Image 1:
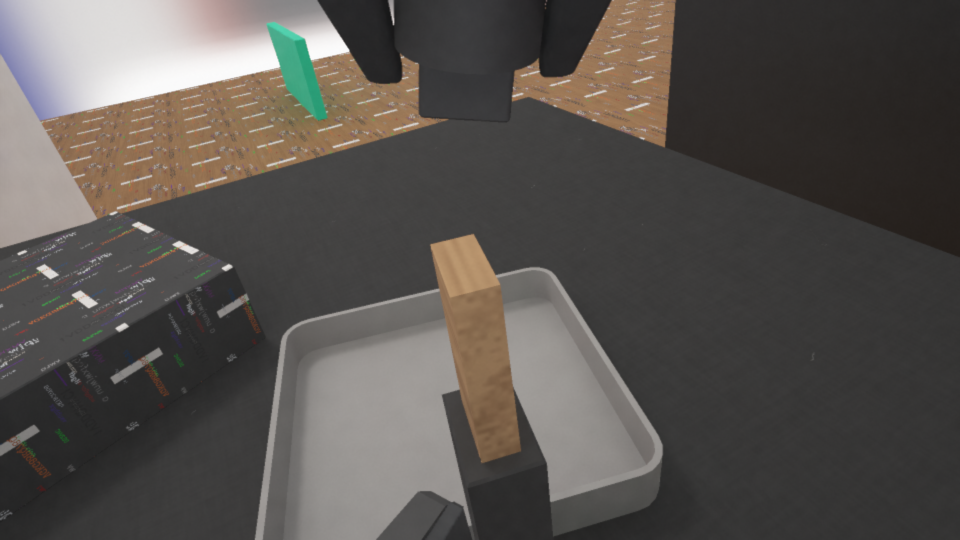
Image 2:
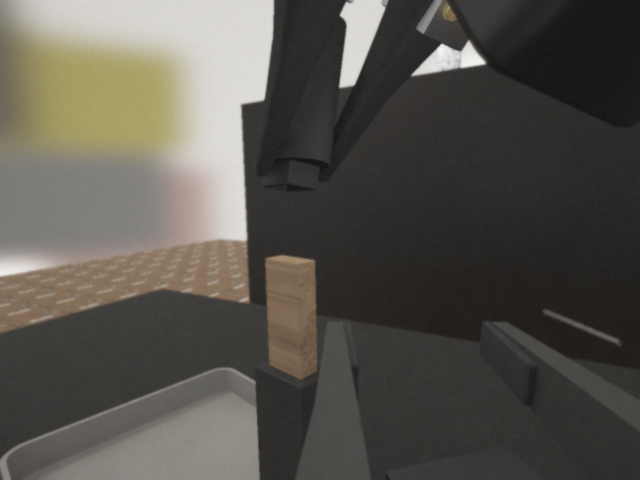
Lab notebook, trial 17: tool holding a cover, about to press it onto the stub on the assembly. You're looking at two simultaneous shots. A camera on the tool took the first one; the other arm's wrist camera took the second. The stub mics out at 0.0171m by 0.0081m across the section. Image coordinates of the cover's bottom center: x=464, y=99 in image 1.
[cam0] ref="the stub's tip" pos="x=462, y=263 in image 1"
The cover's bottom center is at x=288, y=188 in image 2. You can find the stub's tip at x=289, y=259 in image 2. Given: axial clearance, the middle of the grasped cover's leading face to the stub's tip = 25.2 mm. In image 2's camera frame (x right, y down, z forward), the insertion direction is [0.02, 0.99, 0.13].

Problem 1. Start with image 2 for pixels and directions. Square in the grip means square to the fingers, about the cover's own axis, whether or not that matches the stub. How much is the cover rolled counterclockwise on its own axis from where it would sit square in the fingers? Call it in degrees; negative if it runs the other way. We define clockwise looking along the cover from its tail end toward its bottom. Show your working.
Across its bottom, its midline runs from x=272, y=185 to x=302, y=191
Square in the fingers, that would run from x=272, y=185 to x=302, y=191
So it's rolled about 0°
Answer: 0
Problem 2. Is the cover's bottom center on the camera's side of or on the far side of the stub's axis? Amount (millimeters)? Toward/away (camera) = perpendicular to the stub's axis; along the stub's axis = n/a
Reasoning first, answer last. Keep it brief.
Image 2: bottom at x=288, y=188, stub at x=289, y=259
Image 1: bottom at x=464, y=99, stub at x=462, y=263
Let g be the gap along the axis, d the offset away from image 2's camera, and s the offset to the right in image 2
s ≈ 0.2 mm
In image 2 it looks 26.1 mm out along the axis: 0.98 g + 0.18 d = 26.1
In image 1 it looks 4.4 mm across the axis (right is positive): 0.56 d + 0.83 s = 4.4
Solving: g = 25.2 mm, d = 7.6 mm
Answer: 7.6 mm to the far side
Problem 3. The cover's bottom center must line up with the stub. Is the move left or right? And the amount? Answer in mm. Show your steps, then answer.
Bottom at x=288, y=188, stub at x=289, y=259
Gap along the axis ≈ 25.2 mm
Pushed straight on, it lands at x=290, y=255
Its miss has a component of 0.5 px right
Scale that way ≈ 2.74 px/mm
Offset = 0.5 / 2.74 = 0.2 mm
Answer: 0.2 mm left
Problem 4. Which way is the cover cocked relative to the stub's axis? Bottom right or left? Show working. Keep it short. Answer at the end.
Bottom at x=288, y=188
20 mm back along its center line: x=294, y=134
If it were straight, that would be at x=286, y=132
The difference has a component of 8.3 px right
At about 2.76 px/mm, that's 8.3 / 2.76 = 3.0 mm
Its tail end leans asin(3.0 / 20) = 9° that way, so its bottom points left
Answer: Left
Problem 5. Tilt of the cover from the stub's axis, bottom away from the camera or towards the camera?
Towards
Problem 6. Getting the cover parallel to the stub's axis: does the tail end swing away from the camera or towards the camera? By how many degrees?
7° towards
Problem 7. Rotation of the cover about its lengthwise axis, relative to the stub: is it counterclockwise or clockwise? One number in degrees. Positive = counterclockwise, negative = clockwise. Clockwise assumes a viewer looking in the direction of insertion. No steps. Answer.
-14
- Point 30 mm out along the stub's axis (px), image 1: x=432, y=81
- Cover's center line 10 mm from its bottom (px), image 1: x=468, y=28
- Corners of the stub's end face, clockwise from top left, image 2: x=265, y=258, x=282, y=255, x=314, y=260, x=298, y=264
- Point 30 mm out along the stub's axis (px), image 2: x=287, y=174
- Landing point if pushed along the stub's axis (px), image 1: x=483, y=240
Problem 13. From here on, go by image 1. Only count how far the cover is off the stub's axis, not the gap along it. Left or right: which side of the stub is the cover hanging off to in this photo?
right
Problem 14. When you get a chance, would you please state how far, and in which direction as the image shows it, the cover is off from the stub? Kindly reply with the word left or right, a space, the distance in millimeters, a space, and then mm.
right 4.2 mm
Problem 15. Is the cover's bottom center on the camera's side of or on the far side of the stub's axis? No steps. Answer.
Far side
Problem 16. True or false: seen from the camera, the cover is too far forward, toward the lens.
False
